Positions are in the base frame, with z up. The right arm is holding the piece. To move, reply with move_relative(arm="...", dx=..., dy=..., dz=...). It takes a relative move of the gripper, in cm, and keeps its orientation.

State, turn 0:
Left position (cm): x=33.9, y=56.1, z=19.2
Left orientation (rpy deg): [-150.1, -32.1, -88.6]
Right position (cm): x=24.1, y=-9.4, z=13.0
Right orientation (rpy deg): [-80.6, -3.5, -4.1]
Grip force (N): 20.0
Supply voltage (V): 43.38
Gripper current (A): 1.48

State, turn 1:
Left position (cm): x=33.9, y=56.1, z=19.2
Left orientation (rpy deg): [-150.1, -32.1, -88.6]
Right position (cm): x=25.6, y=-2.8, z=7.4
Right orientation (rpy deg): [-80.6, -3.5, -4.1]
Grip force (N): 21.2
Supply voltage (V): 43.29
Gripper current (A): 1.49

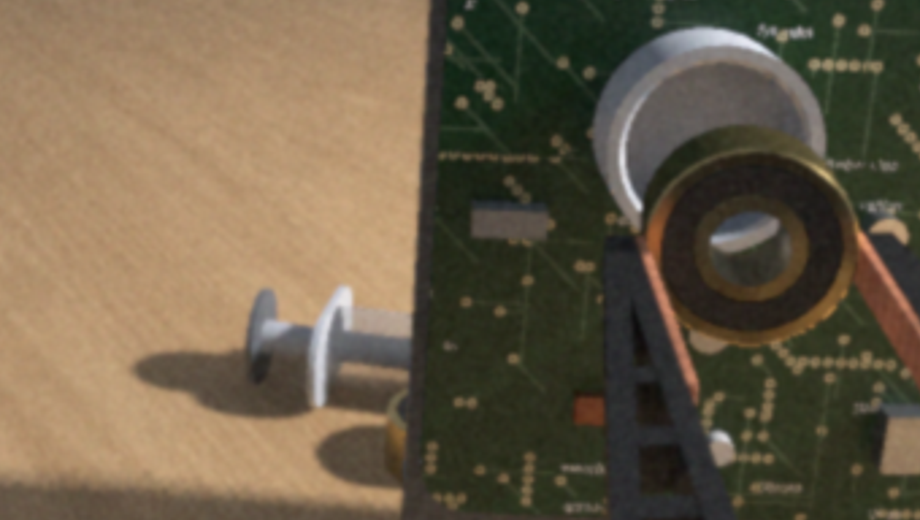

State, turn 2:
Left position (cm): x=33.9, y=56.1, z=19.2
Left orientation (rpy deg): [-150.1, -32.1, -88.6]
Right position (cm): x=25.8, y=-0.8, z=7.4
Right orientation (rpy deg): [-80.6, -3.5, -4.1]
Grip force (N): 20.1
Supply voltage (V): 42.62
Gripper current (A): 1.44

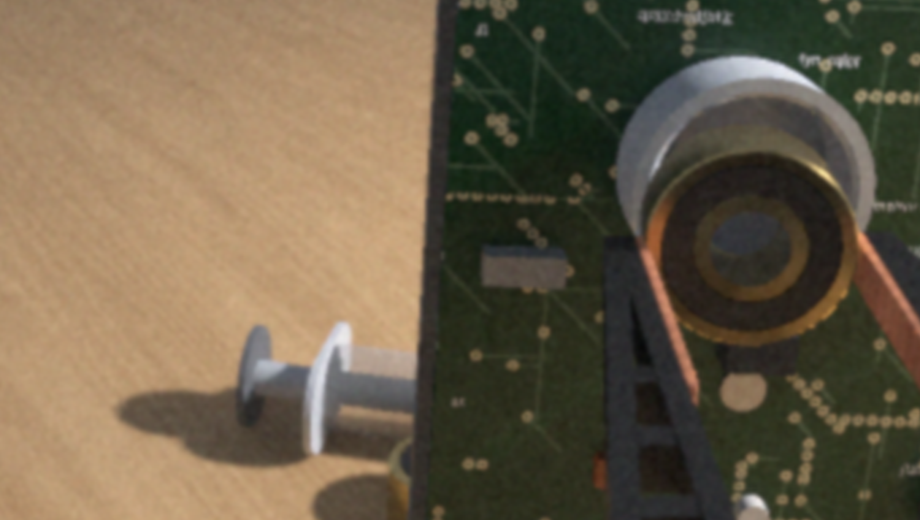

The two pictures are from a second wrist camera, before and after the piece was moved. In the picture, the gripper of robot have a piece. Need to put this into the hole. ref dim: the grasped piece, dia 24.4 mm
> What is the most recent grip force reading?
20.1 N
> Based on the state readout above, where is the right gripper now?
x=25.8, y=-0.8, z=7.4
